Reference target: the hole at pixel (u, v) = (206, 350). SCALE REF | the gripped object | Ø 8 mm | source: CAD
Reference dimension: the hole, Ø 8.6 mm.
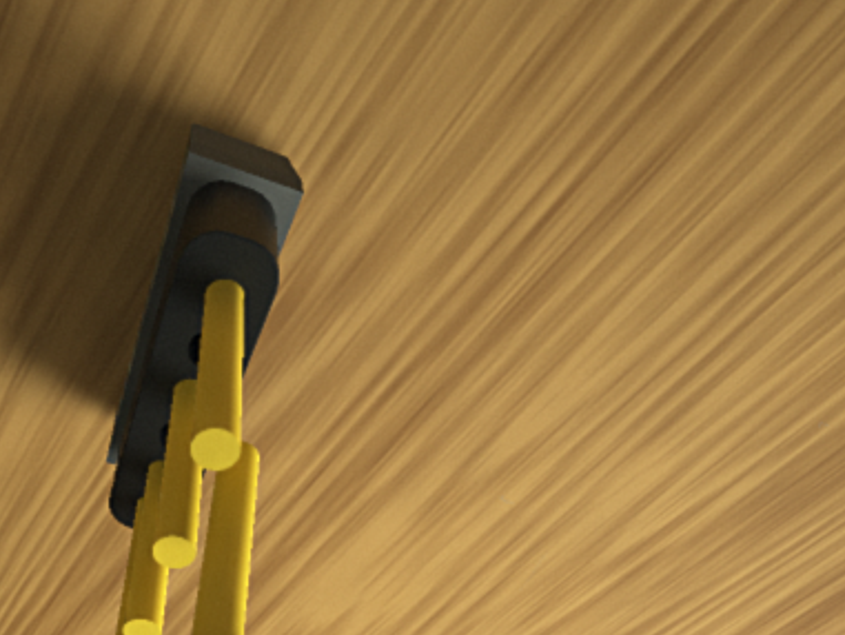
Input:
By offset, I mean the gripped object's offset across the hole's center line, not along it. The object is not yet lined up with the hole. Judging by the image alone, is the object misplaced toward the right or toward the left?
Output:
Toward the right

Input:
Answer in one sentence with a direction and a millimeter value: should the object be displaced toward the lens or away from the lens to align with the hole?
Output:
It should be displaced 5.3 mm toward the lens.

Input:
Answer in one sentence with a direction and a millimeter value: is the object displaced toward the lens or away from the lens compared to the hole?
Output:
It is displaced 5.3 mm away from the lens.

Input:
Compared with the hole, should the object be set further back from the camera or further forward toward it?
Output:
Further forward

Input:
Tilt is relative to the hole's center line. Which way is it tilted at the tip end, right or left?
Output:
right

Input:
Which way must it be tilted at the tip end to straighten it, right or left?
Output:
left
